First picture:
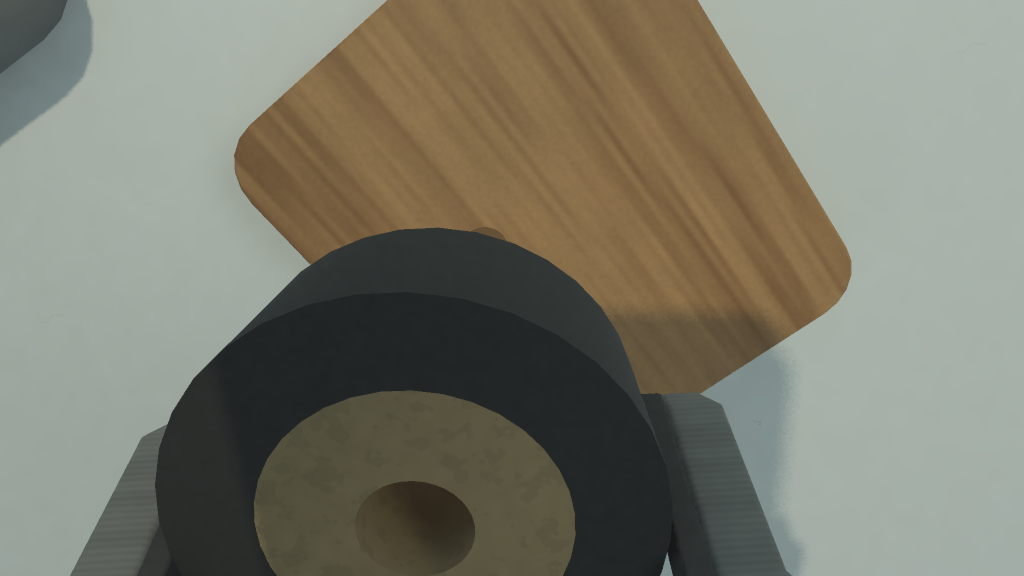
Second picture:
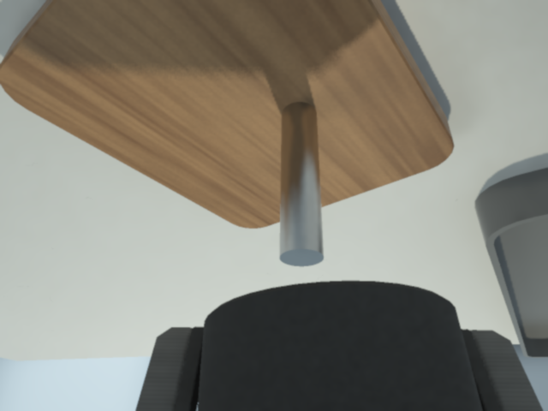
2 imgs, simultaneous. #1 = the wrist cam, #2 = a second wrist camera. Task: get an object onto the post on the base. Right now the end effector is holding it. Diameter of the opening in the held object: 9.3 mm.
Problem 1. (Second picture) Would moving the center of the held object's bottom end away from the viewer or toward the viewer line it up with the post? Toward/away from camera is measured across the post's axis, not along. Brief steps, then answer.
The second picture: leading end at (326,320), post at (301,258)
The first picture: leading end at (441,412), post at (479,340)
Let g be the gap along the axis, d the offset away from the second picture's camera, and s the offset to the right in the second picture
s ≈ 3.9 mm
In the second picture it looks 10.2 mm out along the axis: 0.92 g + 0.39 d - 0.01 s = 10.2
In the first picture it looks 7.6 mm out along the axis: 0.43 g - 0.89 d + 0.15 s = 7.6
Solving: g = 12.0 mm, d = -2.1 mm
Final answer: away
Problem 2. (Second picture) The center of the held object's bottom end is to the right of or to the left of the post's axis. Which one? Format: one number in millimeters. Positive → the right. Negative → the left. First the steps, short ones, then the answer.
Leading end at (326,320), post at (301,258)
Gap along the axis ≈ 12.0 mm
Pushed straight on, it lands at (322,253)
Its miss has a component of 21.4 px to the right
Scale that way ≈ 5.47 px/mm
Offset = 21.4 / 5.47 = 3.9 mm
Final answer: 3.9
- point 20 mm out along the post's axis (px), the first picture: (474,437)
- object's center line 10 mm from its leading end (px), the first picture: (427,474)
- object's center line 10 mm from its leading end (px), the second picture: (331,387)
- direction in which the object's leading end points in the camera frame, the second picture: [-0.02, -0.85, 0.52]
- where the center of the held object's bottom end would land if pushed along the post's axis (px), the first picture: (449,358)
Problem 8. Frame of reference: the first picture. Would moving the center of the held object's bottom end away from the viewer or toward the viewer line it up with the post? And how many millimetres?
2.8 mm toward
